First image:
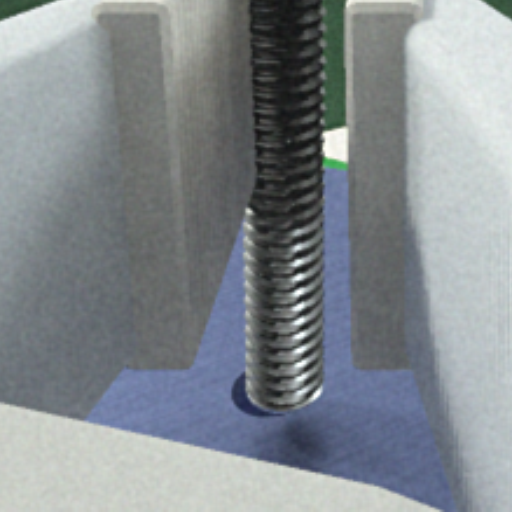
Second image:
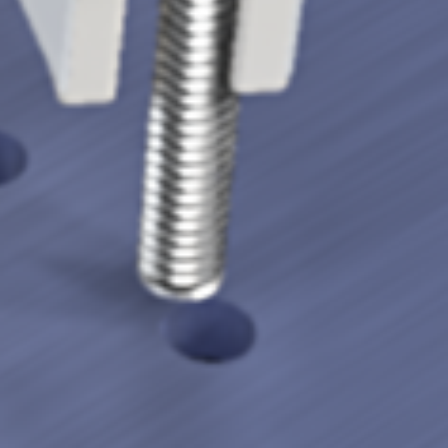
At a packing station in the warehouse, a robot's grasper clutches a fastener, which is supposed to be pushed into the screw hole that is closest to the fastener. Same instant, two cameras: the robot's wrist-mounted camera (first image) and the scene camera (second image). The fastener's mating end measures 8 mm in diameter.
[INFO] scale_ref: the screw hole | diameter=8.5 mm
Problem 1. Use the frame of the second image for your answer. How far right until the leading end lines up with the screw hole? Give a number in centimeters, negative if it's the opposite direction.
0.3
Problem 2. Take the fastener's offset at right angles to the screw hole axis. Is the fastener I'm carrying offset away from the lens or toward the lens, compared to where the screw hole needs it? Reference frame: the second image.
It's offset away from the lens.
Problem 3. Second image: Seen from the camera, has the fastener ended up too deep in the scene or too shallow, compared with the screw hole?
Too deep
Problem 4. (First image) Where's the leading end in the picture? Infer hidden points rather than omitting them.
(285, 388)
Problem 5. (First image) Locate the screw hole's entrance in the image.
(271, 388)
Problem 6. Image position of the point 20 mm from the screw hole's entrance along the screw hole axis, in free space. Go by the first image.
(266, 219)
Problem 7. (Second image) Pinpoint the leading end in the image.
(180, 273)
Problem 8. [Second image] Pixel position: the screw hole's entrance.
(209, 330)
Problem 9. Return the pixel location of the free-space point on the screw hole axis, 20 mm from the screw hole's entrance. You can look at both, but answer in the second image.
(229, 160)
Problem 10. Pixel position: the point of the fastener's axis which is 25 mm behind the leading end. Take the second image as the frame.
(199, 57)
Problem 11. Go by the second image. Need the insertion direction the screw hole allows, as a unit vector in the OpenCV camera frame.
[-0.05, 0.78, 0.63]
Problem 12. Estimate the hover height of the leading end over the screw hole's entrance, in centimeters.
0.3 cm
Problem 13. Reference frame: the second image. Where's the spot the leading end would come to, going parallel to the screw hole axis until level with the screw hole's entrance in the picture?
(177, 301)
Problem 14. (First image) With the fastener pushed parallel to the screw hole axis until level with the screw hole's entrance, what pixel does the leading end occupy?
(285, 416)
